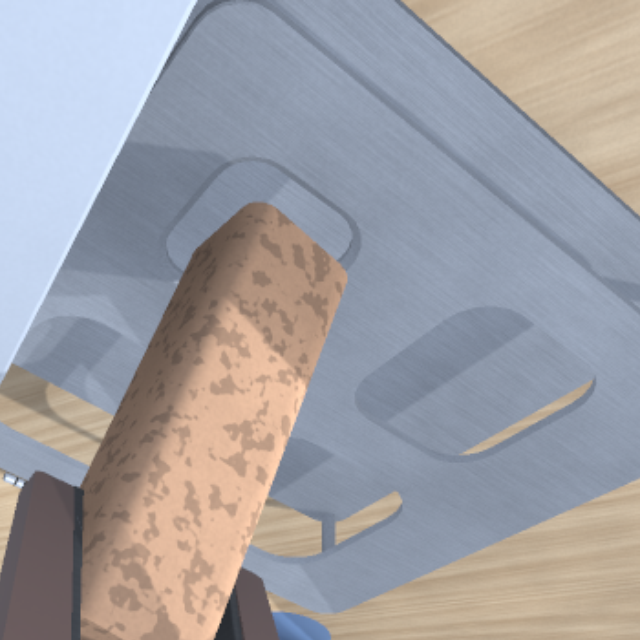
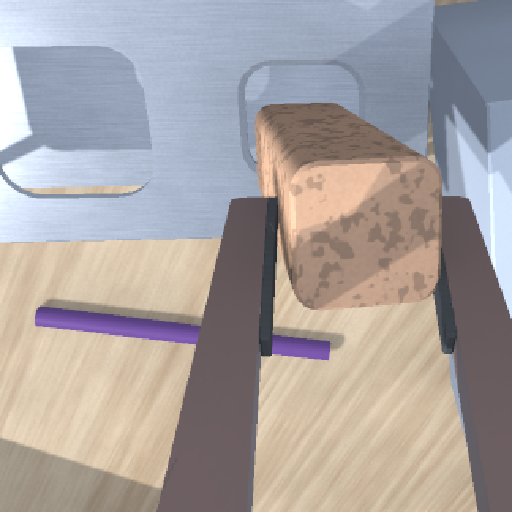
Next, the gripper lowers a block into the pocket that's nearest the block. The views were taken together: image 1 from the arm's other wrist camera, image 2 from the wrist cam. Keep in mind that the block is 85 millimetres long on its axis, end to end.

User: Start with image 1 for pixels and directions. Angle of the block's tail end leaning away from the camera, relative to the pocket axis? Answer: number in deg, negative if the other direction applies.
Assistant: 5
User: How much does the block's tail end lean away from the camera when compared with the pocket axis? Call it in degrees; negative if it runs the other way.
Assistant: 5
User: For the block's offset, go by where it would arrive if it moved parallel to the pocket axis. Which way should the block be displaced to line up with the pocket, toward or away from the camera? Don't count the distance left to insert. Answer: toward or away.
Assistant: away
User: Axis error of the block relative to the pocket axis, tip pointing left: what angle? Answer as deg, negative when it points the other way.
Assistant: -14
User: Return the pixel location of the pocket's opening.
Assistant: [256, 250]
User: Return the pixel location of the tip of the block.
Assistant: [268, 266]
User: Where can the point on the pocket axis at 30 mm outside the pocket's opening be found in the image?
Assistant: [246, 356]
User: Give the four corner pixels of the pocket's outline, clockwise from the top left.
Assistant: [243, 149], [369, 240], [266, 331], [150, 259]
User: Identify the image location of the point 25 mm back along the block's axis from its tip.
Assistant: [227, 363]
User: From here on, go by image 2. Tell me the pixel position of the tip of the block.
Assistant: [302, 149]
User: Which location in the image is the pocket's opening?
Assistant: [302, 122]
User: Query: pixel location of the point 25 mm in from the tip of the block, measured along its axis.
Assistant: [315, 166]
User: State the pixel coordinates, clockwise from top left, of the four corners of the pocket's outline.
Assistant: [242, 67], [359, 65], [358, 172], [249, 174]
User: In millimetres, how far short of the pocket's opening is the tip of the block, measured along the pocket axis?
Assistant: 9 mm
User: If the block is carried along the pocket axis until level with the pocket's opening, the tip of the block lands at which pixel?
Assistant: [302, 137]
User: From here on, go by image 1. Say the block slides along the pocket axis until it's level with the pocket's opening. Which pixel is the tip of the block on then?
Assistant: [271, 236]
